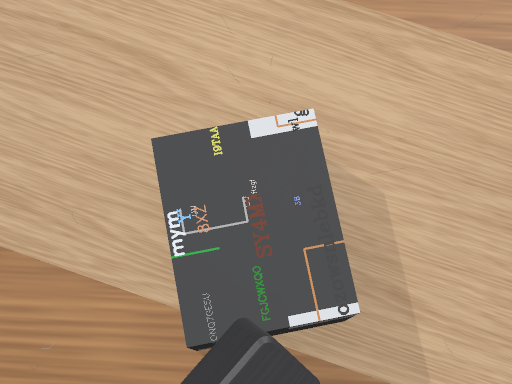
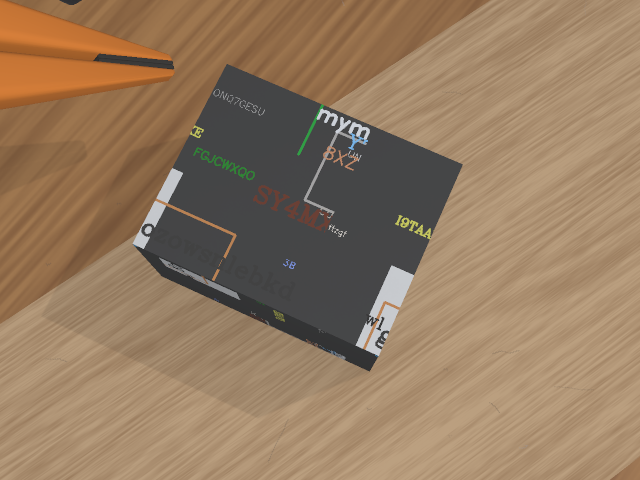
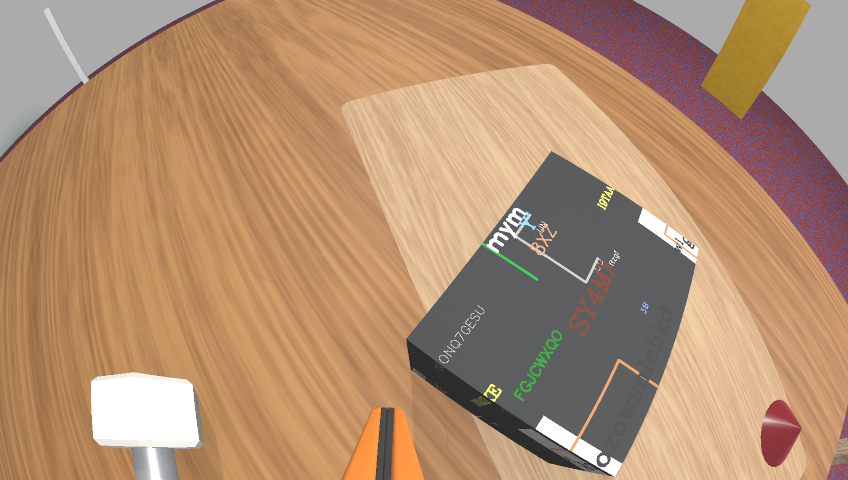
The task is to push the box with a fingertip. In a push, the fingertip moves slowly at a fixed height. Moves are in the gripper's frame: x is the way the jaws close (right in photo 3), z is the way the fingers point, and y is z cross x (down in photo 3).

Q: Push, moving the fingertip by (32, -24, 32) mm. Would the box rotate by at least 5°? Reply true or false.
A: true
